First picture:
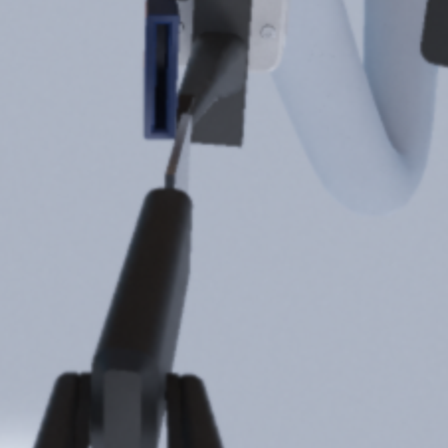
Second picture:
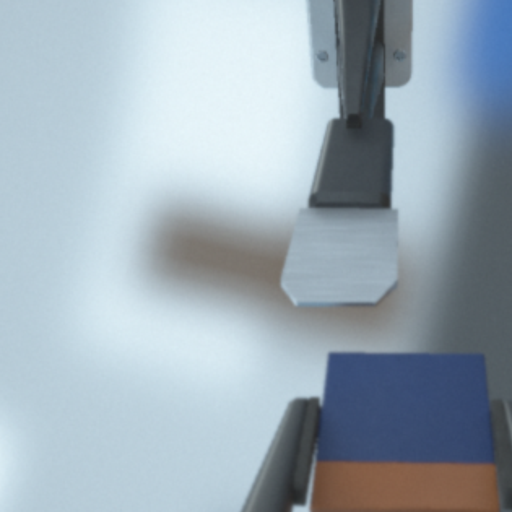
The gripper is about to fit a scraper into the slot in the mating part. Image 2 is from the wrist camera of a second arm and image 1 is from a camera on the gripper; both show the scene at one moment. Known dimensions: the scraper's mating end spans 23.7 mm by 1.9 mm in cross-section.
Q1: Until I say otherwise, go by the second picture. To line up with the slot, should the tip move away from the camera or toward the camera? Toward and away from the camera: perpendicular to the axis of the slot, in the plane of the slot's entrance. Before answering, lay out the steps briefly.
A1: The second picture: tip at x=336, y=304, slot at x=405, y=365
The first picture: tip at x=187, y=153, slot at x=161, y=79
Let g be the gap along the axis, d the offset away from the second picture's camera, and s the offset to the right in the second picture
s ≈ -14.2 mm
In the second picture it looks 11.7 mm out along the axis: 0.71 g - 0.7 d - 0.05 s = 11.7
In the first picture it looks 4.6 mm across the axis (right is positive): -1.0 d + 0.03 s = 4.6
Solving: g = 10.5 mm, d = -5.0 mm
Answer: away
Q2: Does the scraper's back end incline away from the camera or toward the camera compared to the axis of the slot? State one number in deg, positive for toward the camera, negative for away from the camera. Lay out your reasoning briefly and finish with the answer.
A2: Tip at x=336, y=304
50 mm back along its center line: x=351, y=195
If it were straight, that would be at x=351, y=171
The difference has a component of 23.1 px away from the camera
At about 3.45 px/mm, that's 23.1 / 3.45 = 6.7 mm
Its back end leans asin(6.7 / 50) = 8° that way, so its tip points toward the camera
Answer: -8
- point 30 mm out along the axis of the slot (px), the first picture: x=164, y=123
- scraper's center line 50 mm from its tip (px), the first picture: x=162, y=257
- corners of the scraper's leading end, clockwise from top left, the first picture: x=187, y=120, x=191, y=120, x=188, y=185, x=184, y=185
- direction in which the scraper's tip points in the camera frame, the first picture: [0.16, -0.43, 0.89]
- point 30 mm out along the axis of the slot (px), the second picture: x=406, y=268
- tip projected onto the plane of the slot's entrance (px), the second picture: x=331, y=341
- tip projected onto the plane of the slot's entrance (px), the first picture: x=185, y=137
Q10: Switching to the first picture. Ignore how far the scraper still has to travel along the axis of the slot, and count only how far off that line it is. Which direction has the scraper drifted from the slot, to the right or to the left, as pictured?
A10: It has drifted to the right.
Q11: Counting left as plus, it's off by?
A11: -4.1 mm
